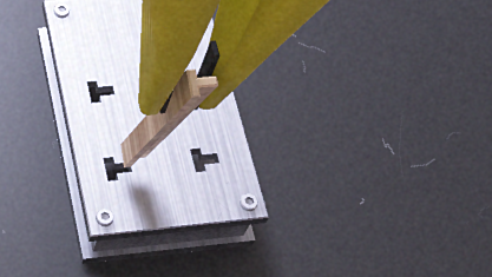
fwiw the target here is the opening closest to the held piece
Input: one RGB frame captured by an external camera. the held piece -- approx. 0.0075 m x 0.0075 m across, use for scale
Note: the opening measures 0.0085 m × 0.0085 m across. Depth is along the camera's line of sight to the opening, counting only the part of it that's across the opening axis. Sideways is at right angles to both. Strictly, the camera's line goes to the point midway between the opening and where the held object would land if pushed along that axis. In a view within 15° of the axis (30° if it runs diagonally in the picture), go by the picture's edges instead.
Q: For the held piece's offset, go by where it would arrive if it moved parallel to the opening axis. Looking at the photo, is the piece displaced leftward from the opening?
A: No

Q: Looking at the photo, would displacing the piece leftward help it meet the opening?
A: Yes

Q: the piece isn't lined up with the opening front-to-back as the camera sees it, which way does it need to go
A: forward, toward the camera

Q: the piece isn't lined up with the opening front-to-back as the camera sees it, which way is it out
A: back, away from the camera

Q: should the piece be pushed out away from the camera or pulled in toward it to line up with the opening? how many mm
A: pulled in toward the camera, 2.1 mm

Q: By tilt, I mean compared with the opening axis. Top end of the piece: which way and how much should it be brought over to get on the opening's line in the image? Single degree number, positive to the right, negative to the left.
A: -7.5°

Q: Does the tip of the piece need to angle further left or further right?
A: Further right

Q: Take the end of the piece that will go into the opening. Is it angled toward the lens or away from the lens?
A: Away from the lens
